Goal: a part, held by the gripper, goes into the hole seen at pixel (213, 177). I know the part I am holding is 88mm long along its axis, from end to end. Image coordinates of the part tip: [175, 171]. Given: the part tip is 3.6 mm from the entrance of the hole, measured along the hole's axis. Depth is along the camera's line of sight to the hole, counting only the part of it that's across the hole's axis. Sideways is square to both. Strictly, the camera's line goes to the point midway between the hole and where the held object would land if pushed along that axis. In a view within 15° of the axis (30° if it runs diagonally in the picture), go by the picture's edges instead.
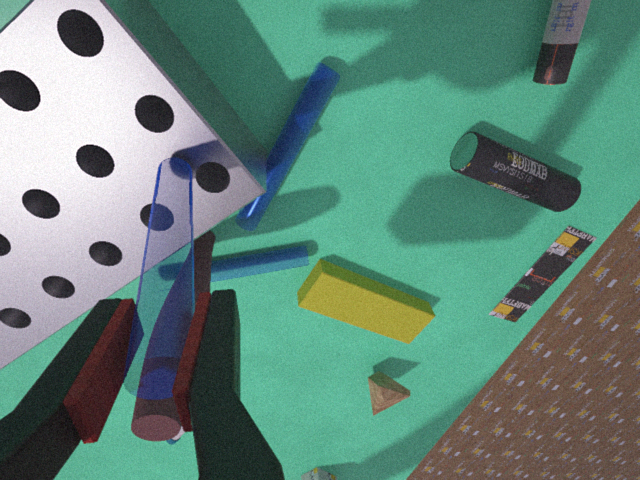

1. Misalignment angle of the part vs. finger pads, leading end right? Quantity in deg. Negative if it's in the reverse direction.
-9

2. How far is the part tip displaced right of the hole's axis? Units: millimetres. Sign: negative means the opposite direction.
-12.9

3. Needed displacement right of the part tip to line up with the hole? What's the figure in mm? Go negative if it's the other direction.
12.9

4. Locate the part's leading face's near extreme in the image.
[179, 159]

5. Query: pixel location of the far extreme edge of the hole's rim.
[207, 191]

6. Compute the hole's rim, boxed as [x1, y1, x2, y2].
[195, 161, 230, 193]

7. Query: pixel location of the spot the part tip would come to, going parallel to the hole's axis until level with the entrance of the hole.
[177, 167]

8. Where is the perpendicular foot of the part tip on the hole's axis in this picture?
[211, 181]
